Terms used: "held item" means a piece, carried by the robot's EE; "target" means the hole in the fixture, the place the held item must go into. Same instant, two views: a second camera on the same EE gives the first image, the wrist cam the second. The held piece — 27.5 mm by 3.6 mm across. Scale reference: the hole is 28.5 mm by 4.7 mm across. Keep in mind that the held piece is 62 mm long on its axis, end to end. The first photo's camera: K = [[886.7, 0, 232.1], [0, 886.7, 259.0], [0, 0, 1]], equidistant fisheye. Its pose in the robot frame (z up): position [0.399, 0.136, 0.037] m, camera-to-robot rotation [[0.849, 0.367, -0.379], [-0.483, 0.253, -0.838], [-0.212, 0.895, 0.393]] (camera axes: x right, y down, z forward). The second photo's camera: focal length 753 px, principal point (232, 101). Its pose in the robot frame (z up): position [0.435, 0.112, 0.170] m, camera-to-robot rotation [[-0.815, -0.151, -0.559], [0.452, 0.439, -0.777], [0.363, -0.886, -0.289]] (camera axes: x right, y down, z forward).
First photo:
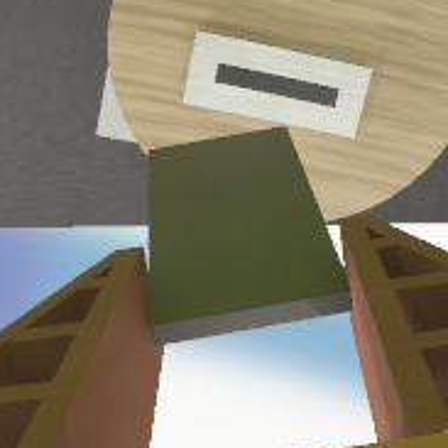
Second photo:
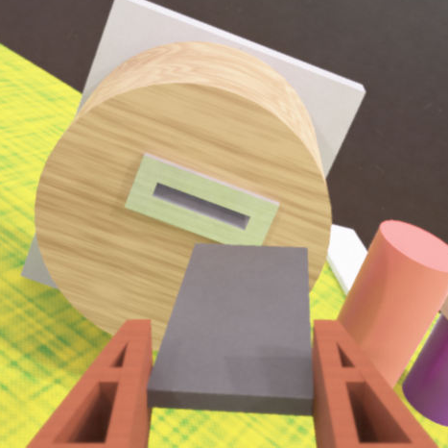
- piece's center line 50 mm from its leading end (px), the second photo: (234, 362)
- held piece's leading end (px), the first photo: (218, 145)
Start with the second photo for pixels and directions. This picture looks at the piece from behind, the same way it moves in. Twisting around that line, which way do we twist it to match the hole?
Clockwise.
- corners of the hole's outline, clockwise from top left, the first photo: (218, 62), (339, 88), (334, 107), (214, 82)
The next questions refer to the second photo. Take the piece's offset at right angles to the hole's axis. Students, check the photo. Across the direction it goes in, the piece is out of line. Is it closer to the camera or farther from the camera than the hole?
Closer
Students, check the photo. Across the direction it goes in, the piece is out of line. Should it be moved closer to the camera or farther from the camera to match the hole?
Farther
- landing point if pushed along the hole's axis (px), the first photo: (217, 106)
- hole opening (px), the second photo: (201, 206)
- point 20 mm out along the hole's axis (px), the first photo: (284, 106)
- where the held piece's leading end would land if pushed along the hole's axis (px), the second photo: (251, 198)
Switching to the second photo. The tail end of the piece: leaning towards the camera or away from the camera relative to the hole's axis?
towards
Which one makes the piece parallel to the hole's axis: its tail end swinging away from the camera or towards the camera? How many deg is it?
away, 5°
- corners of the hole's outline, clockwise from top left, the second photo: (157, 182), (250, 216), (244, 230), (151, 196)
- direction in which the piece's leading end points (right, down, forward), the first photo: [-0.09, -0.49, 0.87]
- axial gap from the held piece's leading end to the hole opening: 31 mm
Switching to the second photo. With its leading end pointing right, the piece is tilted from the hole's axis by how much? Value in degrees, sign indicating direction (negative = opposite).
3
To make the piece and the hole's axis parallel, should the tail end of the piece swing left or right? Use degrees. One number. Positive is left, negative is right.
-3
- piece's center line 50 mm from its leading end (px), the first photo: (243, 272)
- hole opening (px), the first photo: (277, 85)
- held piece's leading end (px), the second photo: (251, 251)
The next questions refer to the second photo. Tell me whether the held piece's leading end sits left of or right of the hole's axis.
right
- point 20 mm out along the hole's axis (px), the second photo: (195, 239)
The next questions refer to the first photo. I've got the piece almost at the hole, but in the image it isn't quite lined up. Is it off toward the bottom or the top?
bottom
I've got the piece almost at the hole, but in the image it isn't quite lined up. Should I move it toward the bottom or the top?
top
